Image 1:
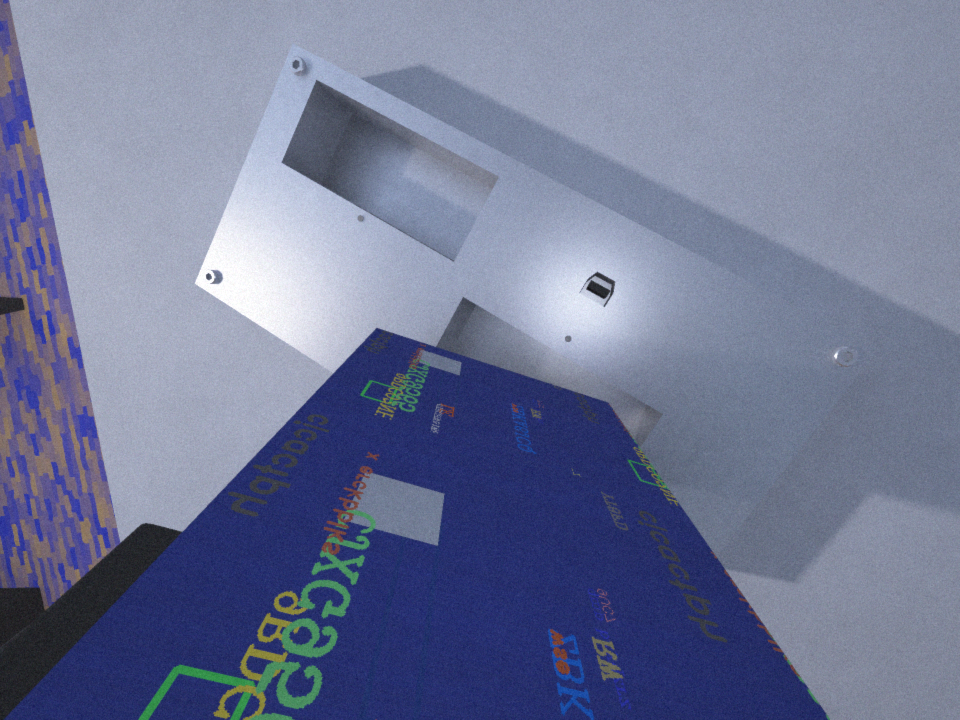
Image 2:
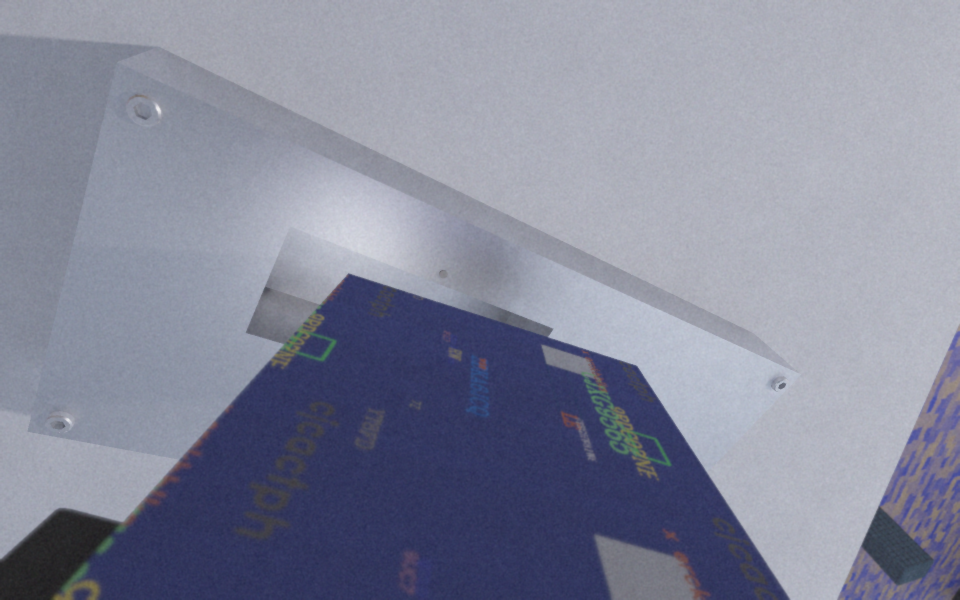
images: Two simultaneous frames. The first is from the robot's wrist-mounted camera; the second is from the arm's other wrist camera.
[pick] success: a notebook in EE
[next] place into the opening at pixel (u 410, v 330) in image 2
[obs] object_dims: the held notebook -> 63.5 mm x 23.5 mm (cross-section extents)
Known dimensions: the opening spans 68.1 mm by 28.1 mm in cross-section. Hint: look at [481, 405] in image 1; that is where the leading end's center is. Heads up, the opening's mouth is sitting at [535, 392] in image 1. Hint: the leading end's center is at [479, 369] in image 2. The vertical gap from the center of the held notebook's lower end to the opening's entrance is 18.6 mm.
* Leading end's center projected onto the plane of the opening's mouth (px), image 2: [462, 321]
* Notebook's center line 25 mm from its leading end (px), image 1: [481, 455]
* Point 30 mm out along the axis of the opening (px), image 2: [427, 417]
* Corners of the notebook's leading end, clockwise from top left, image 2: [348, 273], [637, 365], [594, 454], [321, 372]
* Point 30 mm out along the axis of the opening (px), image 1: [524, 414]
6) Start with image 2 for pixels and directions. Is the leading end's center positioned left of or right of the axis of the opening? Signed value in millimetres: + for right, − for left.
12.6
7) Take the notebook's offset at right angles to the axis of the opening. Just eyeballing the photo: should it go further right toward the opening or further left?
It should go further left.
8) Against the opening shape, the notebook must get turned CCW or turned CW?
CW
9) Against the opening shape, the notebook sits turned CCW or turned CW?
CCW
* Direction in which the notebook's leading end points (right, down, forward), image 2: [0.00, -0.32, 0.95]
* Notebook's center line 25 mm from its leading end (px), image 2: [478, 433]
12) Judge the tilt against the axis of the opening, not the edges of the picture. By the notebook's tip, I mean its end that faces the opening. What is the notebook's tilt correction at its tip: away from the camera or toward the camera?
The tip needs 15° toward the camera.
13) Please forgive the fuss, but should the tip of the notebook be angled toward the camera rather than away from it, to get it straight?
Yes
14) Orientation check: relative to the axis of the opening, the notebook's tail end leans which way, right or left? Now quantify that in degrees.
10° left
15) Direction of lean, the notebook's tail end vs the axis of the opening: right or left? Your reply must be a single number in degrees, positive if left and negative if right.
10
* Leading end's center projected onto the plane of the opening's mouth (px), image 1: [494, 393]
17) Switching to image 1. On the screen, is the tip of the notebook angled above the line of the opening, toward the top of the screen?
Yes
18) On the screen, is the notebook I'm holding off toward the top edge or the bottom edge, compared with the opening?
bottom
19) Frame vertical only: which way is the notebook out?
Toward the bottom
